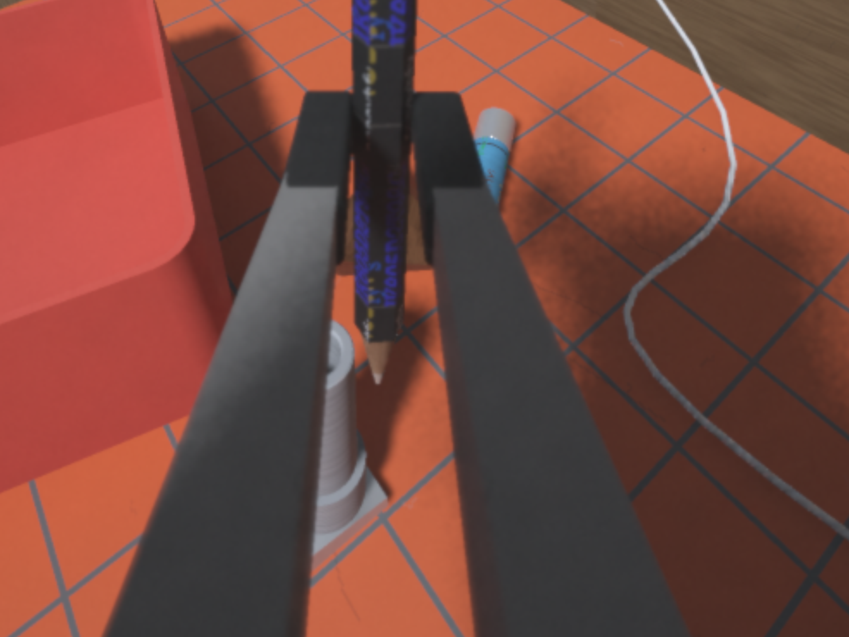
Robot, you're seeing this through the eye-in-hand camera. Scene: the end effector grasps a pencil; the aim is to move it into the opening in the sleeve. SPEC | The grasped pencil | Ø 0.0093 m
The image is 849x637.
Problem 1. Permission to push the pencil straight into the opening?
No. Shift the pencil 13 mm left and 11 mm away from the camera. Then slide it straight in.
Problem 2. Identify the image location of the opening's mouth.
(313, 351)
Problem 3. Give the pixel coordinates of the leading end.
(378, 381)
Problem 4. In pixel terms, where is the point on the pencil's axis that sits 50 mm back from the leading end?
(381, 202)
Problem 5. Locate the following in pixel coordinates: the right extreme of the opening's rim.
(340, 349)
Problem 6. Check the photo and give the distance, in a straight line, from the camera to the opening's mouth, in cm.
17.6 cm
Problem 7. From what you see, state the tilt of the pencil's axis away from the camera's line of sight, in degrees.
31 degrees
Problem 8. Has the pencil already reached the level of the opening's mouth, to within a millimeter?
No
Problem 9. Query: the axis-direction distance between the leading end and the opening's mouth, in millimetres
5 mm
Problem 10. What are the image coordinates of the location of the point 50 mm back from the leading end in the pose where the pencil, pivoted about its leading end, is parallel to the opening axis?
(377, 199)
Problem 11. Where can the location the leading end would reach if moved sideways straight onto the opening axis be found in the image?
(312, 336)
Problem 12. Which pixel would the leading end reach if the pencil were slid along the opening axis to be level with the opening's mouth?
(378, 396)
